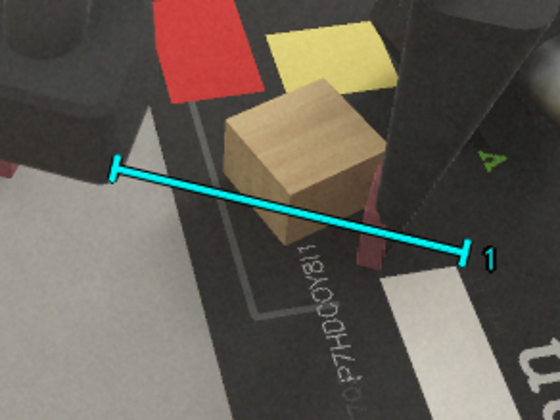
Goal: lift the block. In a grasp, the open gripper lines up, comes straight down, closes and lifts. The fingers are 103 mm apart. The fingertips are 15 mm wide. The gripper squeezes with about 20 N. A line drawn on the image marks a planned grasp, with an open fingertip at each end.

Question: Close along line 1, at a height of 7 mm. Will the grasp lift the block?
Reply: No
